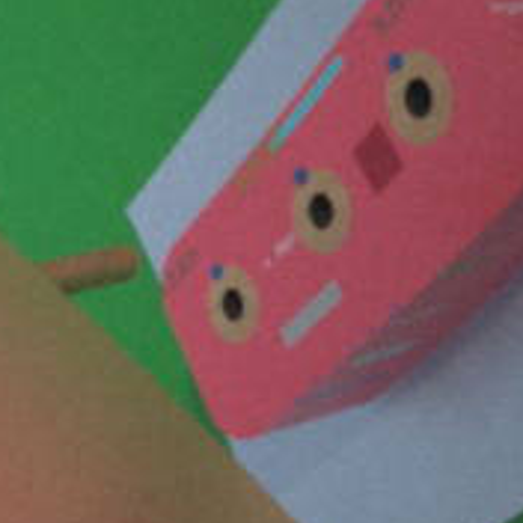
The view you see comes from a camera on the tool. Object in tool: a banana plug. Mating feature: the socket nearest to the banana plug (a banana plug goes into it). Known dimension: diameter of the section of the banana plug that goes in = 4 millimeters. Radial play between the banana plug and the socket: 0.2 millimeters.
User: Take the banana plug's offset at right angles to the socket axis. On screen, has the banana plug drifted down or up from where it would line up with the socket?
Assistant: Down
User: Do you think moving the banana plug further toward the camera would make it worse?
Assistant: No
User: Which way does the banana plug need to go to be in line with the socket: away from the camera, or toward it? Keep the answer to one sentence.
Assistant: It needs to go toward the camera.
